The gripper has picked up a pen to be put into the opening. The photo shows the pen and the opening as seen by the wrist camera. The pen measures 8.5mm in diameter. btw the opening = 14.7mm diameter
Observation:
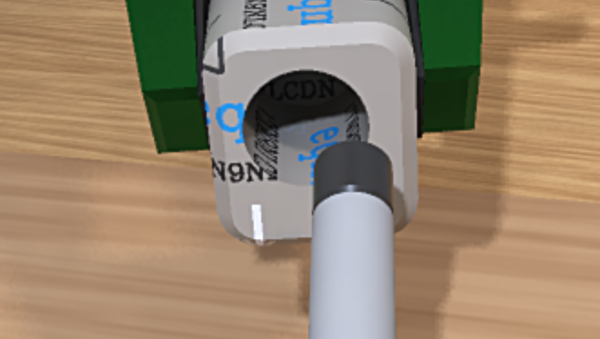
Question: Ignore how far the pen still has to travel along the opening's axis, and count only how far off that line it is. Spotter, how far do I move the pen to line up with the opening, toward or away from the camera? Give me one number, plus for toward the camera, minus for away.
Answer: -1.8 mm

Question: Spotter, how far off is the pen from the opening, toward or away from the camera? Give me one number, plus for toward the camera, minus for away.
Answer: +1.8 mm

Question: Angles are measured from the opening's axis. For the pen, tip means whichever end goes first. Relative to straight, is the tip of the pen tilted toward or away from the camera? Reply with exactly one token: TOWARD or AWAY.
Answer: TOWARD

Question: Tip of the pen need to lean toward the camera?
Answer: No

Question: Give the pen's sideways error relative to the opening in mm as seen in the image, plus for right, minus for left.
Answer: +5.0 mm

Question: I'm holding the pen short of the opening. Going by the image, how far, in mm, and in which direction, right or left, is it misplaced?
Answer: 5.0 mm, right

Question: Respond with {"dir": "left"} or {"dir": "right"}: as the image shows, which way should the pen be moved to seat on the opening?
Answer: {"dir": "left"}

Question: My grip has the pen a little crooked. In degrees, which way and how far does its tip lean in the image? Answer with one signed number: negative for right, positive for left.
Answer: -3°

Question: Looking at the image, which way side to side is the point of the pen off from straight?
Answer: Right
